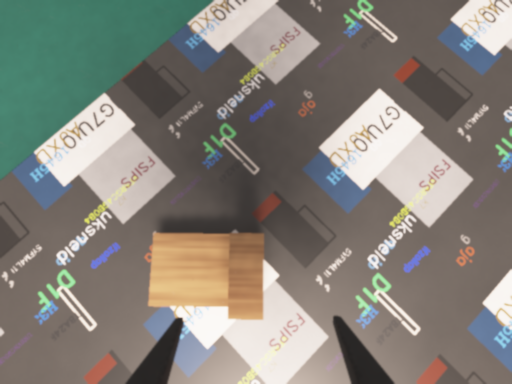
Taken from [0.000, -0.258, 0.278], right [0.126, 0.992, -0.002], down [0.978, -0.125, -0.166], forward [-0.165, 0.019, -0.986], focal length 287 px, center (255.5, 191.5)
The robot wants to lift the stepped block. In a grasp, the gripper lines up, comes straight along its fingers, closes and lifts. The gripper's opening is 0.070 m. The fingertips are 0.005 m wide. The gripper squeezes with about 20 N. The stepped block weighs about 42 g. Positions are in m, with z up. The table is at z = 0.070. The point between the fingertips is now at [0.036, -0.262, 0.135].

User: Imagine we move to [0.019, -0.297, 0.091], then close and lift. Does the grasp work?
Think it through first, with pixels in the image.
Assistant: Open fingertips: [143, 279] and [255, 278]
Their height above the table: 0.021 m
Way in: a finger hits the stepped block at [258, 309].
Answer: No.

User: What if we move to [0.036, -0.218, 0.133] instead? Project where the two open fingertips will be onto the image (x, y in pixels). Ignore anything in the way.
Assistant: [276, 307] and [423, 306]

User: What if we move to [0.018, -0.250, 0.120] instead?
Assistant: [209, 273] and [341, 271]
